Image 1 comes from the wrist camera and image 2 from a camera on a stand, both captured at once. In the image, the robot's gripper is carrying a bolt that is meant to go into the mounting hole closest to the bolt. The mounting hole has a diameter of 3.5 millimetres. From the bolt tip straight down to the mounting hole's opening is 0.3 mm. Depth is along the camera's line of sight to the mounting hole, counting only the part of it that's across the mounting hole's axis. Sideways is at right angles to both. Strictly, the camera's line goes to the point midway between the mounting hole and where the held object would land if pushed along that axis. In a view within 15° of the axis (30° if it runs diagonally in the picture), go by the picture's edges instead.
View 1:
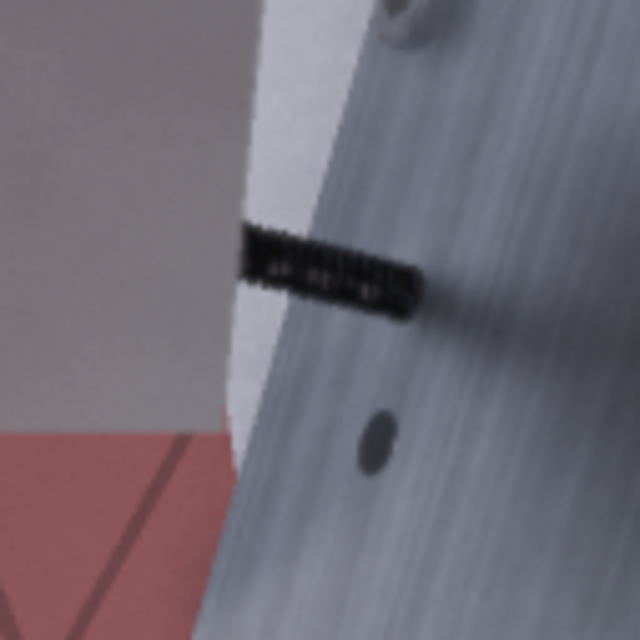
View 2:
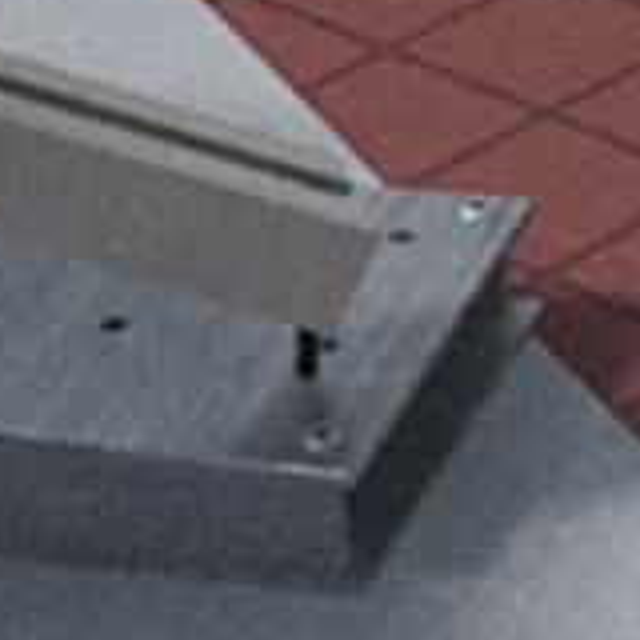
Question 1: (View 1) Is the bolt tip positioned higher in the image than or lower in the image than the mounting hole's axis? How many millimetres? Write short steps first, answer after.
Leading end at [411, 295], mounting hole at [377, 443]
Gap along the axis ≈ 0.3 mm
Pushed straight in, it lands at [416, 297]
Its miss has a component of 150.7 px toward the top of the picture
Scale that way ≈ 20.65 px/mm
Offset = 150.7 / 20.65 = 7.3 mm
Final answer: 7.3 mm higher
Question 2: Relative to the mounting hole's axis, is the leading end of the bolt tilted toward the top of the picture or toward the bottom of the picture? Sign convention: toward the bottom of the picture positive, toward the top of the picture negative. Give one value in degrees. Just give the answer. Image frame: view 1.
-4
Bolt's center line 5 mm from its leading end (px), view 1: [323, 272]
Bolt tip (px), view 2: [306, 373]
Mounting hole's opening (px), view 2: [325, 345]
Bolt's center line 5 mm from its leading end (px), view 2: [307, 337]
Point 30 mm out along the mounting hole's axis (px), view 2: [298, 124]
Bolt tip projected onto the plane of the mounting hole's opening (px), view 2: [306, 376]
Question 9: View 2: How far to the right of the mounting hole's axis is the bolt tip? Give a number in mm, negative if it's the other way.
-2.7
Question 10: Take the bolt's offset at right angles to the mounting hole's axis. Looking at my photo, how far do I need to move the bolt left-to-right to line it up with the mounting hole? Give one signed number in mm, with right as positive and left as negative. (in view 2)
+2.7 mm
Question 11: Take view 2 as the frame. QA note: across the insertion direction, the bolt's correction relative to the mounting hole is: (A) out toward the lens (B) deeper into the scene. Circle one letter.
B
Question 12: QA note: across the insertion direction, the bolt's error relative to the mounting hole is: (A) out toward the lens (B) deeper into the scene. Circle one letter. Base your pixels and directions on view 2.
A
